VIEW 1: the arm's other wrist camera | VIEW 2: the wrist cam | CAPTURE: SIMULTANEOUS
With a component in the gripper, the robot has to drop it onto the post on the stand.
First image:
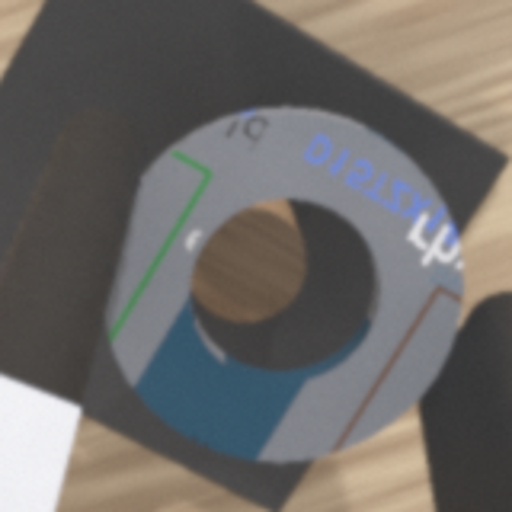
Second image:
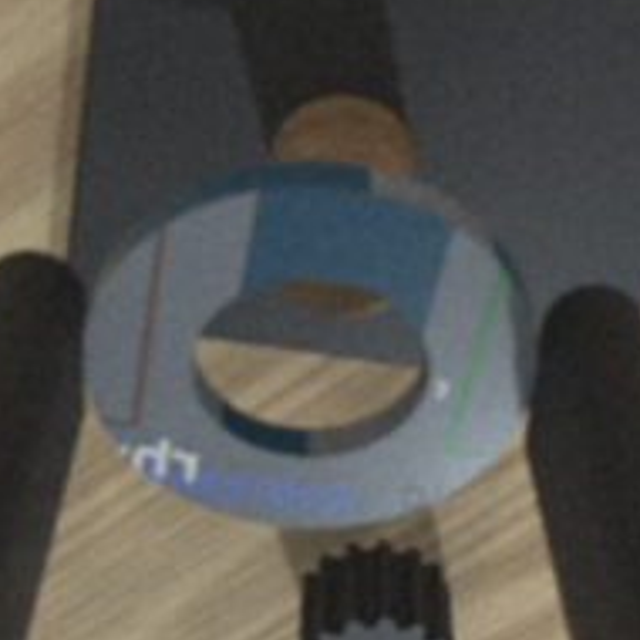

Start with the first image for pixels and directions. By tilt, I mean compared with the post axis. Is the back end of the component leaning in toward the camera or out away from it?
toward
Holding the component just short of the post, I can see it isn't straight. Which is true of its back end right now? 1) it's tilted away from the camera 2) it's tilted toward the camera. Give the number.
2
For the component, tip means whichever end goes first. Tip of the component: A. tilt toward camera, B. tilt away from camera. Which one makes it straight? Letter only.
A
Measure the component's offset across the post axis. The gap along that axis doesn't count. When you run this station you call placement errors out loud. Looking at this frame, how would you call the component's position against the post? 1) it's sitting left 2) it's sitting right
2
